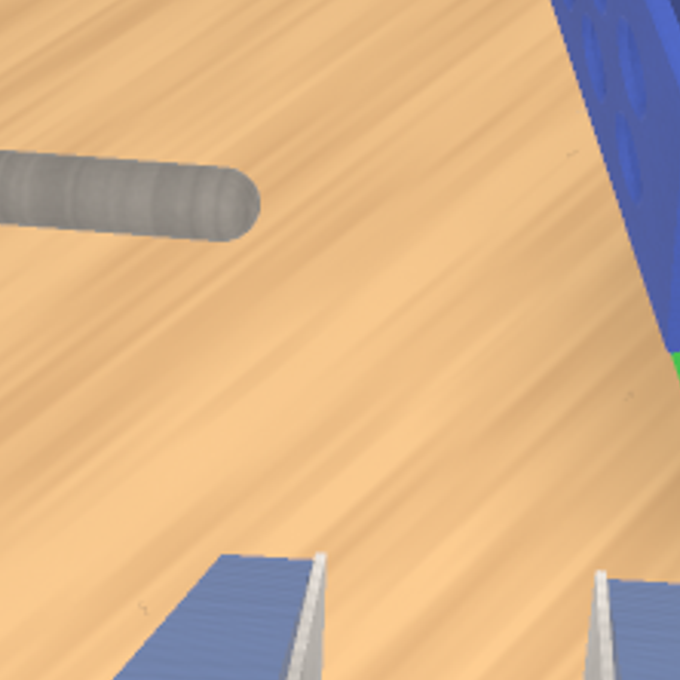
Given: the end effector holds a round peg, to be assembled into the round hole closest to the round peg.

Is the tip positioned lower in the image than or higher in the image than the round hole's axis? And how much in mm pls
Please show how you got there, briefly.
Tip at [258, 207], round hole at [628, 158]
Gap along the axis ≈ 38.5 mm
Pushed straight in, it lands at [621, 133]
Its miss has a component of 25.3 px toward the top of the picture
Scale that way ≈ 9.48 px/mm
Offset = 25.3 / 9.48 = 2.7 mm
Answer: higher, 2.7 mm
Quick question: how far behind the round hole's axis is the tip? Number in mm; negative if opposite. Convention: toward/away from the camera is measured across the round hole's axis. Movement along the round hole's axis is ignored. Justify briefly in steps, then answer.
Tip at [258, 207], round hole at [628, 158]
Gap along the axis ≈ 38.5 mm
Pushed straight in, it lands at [621, 133]
Its miss has a component of 1.2 px away from the viewer
Scale that way ≈ 1.68 px/mm
Offset = 1.2 / 1.68 = 0.7 mm
Answer: 0.7
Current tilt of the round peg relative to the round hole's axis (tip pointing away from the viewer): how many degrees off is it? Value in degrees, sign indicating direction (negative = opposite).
-11
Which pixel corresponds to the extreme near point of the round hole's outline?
[635, 157]
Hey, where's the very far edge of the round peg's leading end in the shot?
[263, 207]
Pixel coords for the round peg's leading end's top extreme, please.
[259, 190]
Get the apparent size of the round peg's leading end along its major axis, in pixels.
34 px
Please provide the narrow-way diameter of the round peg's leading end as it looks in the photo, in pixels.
9 px
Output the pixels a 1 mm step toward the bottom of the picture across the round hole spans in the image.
9.5
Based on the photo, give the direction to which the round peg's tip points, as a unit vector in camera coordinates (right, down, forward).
[0.99, 0.07, -0.08]
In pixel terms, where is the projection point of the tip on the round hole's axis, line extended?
[263, 232]
